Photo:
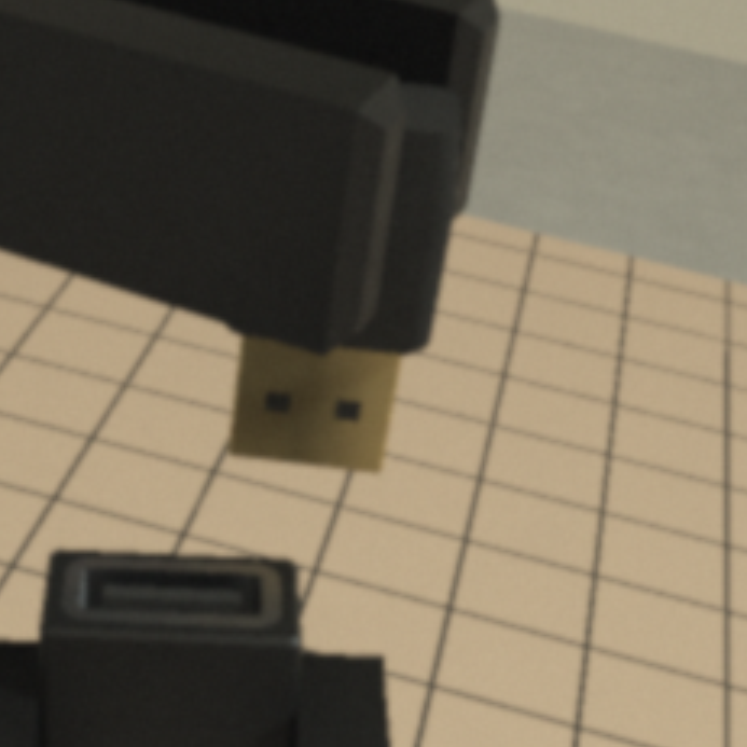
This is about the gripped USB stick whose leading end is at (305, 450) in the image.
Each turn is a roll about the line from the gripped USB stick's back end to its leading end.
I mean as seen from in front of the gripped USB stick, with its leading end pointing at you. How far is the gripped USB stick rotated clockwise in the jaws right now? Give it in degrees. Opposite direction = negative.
22

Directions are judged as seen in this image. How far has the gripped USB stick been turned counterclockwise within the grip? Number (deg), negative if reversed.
22

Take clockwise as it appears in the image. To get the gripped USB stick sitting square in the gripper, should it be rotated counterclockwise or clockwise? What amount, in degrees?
Clockwise, 22°

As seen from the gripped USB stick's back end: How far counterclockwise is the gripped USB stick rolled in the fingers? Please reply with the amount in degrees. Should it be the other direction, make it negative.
22
